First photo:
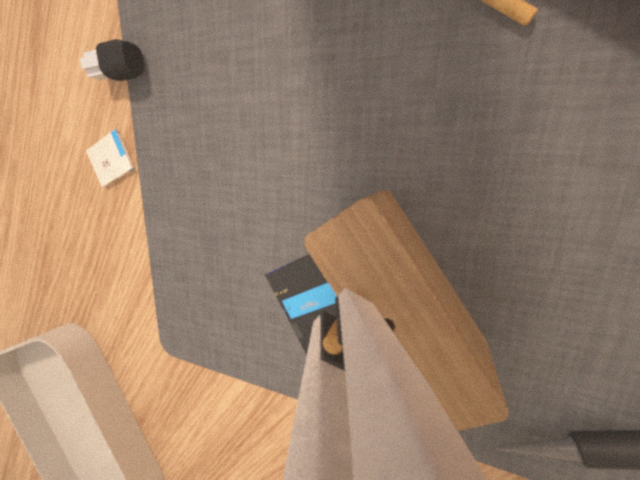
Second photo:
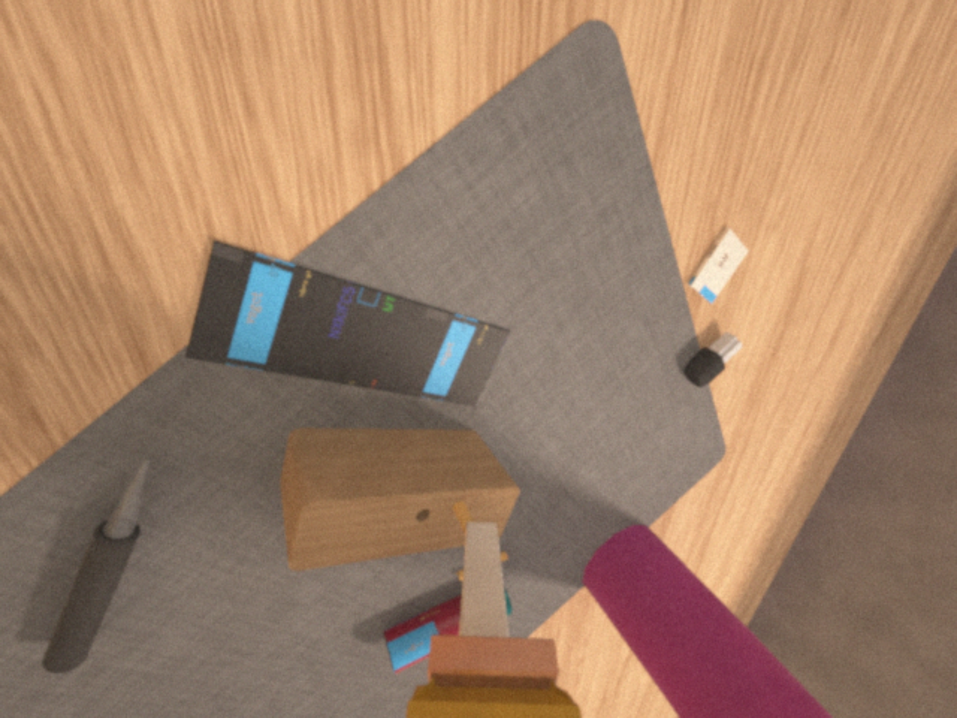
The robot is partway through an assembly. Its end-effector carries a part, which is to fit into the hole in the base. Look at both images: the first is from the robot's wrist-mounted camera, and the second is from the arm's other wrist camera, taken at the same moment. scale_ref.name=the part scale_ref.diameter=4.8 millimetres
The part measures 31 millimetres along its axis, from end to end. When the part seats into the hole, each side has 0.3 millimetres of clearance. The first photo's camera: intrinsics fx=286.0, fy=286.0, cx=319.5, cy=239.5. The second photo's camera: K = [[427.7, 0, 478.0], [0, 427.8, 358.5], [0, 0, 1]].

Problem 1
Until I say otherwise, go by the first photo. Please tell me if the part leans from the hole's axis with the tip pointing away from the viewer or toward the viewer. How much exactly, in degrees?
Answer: away, 4.3°
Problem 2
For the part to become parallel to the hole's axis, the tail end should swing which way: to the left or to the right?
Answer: left
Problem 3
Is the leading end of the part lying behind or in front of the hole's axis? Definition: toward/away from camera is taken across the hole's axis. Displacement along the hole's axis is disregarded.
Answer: in front
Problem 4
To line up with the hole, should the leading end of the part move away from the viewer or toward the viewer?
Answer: away
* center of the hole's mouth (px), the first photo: (386, 325)
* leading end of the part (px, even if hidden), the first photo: (356, 299)
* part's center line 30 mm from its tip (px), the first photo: (332, 344)
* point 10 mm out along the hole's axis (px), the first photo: (381, 342)
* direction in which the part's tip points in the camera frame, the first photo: [0.31, -0.17, 0.94]
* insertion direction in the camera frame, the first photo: [0.36, -0.23, 0.91]
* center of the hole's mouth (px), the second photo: (423, 515)
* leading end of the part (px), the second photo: (458, 505)
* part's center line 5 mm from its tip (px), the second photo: (463, 515)
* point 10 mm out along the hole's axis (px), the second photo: (433, 537)
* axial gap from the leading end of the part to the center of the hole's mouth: 0.3 mm
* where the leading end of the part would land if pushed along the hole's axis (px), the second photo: (457, 504)
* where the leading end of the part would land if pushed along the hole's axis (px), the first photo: (356, 298)
